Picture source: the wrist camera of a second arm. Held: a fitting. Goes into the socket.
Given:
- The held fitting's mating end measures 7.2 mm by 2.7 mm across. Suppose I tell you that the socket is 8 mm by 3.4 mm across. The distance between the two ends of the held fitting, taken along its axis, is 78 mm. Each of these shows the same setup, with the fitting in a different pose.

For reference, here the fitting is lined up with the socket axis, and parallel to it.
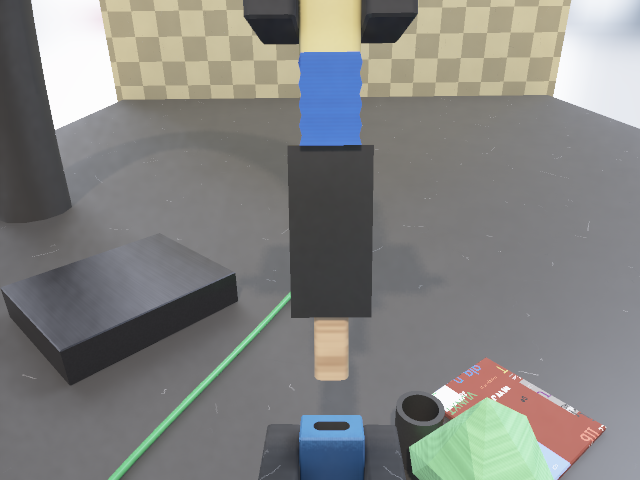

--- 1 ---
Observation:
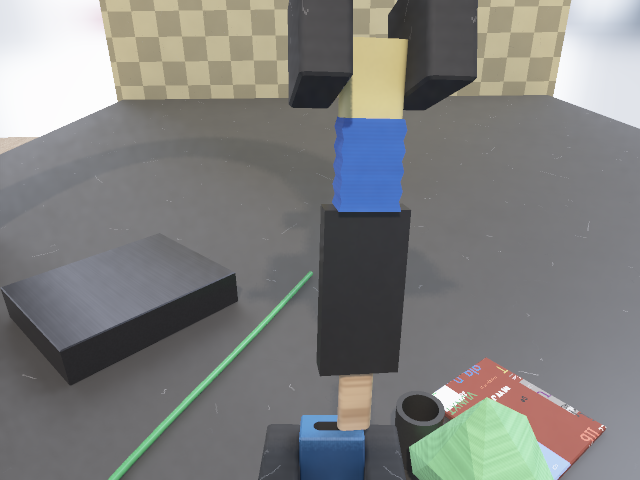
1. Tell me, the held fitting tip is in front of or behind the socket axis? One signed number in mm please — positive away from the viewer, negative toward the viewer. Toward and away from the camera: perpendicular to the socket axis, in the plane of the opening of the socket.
-0.5
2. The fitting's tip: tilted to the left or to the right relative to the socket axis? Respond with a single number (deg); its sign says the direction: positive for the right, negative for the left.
-2.2
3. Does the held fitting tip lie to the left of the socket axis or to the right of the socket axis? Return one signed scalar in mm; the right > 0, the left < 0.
4.7
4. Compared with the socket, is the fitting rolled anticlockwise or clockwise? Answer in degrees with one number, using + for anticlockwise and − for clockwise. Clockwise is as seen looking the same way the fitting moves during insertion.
8.5
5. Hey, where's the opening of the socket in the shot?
(331, 425)

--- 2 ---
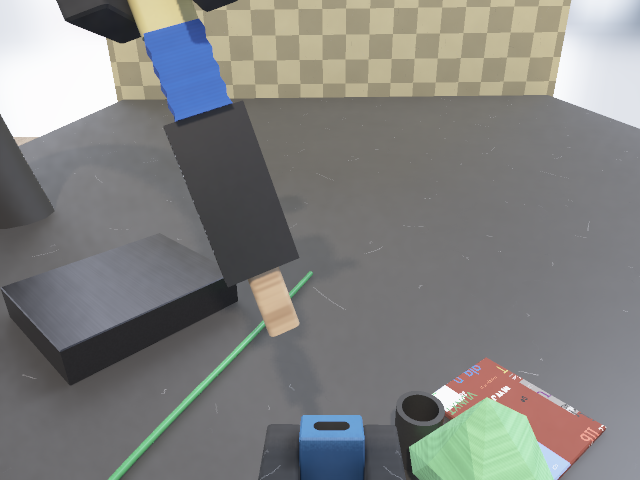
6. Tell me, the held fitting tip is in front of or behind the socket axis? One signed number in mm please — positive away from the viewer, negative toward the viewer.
5.9
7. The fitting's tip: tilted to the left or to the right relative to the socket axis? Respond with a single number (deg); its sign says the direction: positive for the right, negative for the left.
18.1
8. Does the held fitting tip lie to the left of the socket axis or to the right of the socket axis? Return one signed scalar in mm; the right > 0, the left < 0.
-9.9
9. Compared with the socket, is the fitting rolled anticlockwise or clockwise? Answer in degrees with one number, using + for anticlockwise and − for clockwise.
18.5
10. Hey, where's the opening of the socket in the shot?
(331, 425)

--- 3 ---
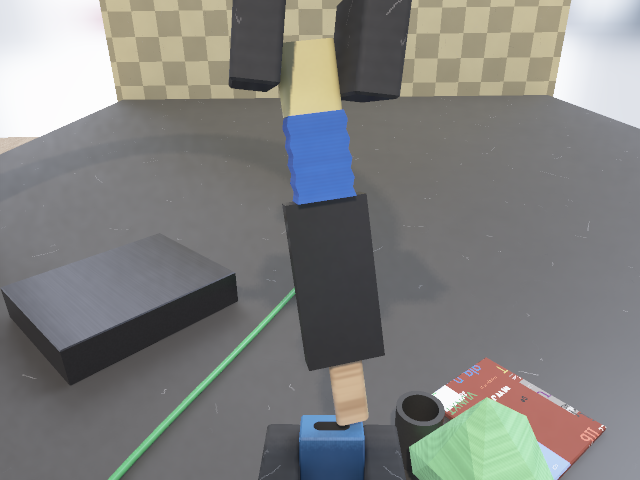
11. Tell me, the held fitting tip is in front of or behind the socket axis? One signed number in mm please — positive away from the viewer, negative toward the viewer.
0.0
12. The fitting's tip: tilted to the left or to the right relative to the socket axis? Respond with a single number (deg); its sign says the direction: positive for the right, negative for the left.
7.1
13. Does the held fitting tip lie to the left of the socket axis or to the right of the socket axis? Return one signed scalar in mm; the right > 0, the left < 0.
4.6
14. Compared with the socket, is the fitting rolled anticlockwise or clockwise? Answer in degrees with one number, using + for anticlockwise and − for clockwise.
11.5
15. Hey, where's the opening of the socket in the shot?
(331, 425)

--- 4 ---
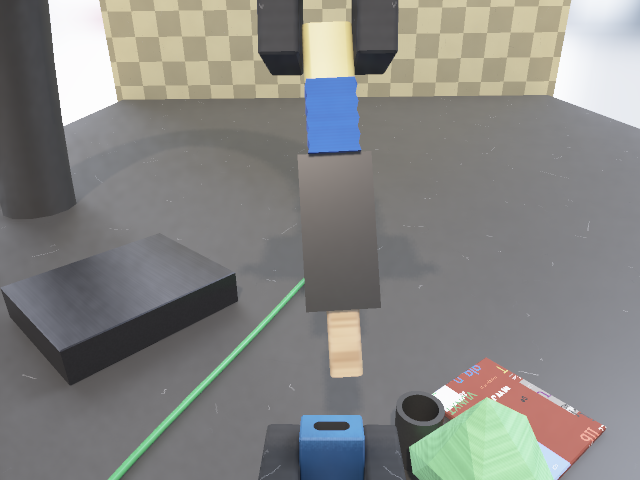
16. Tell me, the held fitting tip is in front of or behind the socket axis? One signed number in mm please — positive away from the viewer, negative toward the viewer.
2.7
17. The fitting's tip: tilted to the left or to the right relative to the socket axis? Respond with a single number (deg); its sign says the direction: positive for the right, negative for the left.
3.3
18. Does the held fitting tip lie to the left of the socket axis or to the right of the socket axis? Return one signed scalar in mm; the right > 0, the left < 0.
3.3
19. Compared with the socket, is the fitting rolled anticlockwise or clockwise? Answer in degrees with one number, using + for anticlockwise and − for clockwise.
2.6
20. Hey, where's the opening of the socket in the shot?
(331, 425)

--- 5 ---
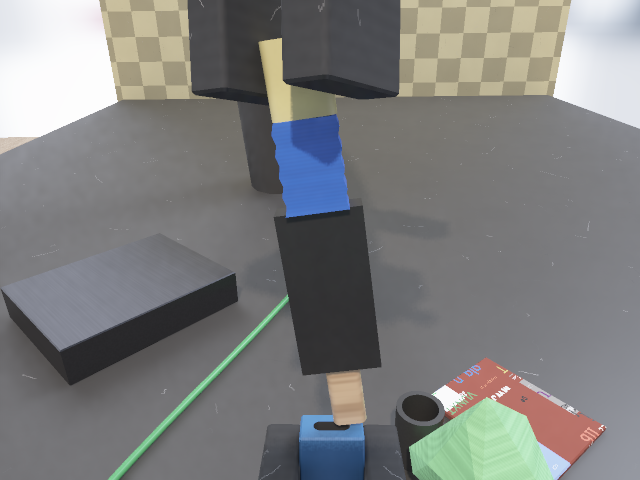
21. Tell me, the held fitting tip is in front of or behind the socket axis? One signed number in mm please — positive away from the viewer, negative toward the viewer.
0.3
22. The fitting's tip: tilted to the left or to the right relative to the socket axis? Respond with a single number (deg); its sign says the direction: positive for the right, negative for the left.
7.3
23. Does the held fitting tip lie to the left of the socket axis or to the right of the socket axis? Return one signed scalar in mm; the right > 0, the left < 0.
4.0
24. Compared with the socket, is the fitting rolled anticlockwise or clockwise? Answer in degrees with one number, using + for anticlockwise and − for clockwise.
-1.2
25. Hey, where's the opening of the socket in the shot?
(331, 425)

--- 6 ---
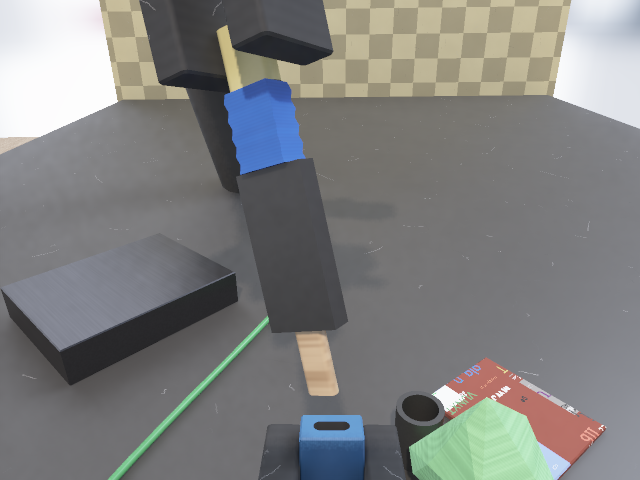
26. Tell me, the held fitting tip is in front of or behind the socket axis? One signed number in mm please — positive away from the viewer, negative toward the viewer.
-1.1
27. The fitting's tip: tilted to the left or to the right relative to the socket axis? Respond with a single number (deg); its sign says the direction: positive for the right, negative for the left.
11.9
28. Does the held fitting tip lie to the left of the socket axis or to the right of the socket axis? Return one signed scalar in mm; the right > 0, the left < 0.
-1.6
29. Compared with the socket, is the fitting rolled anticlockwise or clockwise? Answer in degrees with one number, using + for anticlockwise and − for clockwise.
-30.0
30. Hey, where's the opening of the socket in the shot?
(331, 425)

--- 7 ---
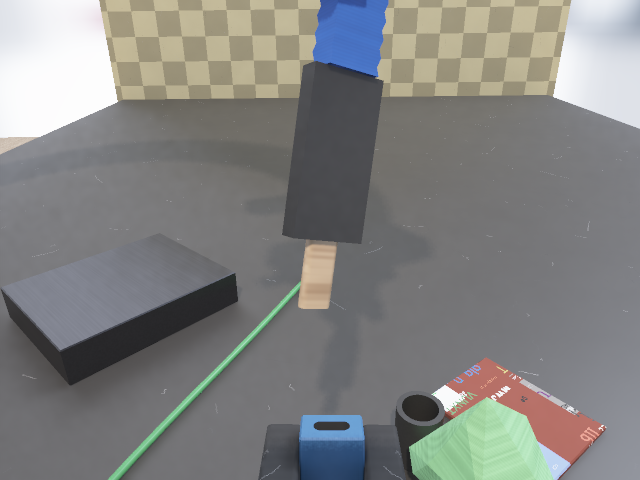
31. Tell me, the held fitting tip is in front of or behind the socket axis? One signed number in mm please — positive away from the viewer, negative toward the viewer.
2.1
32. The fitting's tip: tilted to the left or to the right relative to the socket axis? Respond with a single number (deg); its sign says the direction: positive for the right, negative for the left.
-7.9
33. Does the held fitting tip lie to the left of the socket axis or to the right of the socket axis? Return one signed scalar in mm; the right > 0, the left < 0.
-3.7
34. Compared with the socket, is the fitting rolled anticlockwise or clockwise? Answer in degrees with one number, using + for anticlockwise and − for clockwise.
29.7
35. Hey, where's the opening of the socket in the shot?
(331, 425)
